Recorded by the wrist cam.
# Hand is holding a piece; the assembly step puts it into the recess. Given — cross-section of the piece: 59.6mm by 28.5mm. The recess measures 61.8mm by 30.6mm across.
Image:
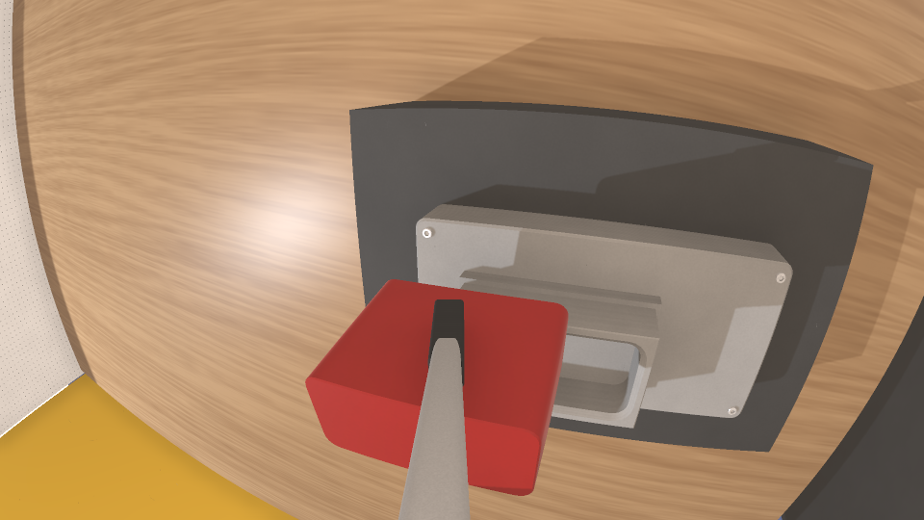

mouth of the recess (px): [545, 373]
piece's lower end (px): [472, 326]
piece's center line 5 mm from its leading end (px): [468, 336]
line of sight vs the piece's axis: 42°
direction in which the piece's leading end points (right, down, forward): [0.31, -0.48, 0.82]
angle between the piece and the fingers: 19°
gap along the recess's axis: 5.1 mm
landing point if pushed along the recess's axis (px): [477, 319]
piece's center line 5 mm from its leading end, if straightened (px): [468, 335]
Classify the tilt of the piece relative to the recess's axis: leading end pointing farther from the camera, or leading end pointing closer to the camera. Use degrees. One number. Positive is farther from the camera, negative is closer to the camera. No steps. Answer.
-6
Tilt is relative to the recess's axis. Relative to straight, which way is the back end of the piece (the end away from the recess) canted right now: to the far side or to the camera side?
Far side
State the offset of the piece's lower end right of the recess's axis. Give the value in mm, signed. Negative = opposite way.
-28.0
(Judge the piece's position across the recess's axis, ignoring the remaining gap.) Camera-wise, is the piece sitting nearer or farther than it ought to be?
nearer
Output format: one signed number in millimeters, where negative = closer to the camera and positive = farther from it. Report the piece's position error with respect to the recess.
-10.7
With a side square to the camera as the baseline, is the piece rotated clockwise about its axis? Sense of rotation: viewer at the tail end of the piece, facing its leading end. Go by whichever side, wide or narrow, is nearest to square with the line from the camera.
no
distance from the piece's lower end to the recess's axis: 30.0 mm
